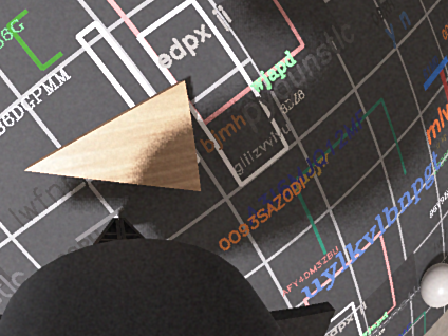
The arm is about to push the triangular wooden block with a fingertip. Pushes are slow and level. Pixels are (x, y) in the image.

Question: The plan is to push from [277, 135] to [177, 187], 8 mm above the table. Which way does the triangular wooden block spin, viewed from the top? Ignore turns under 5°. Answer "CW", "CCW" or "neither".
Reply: CW
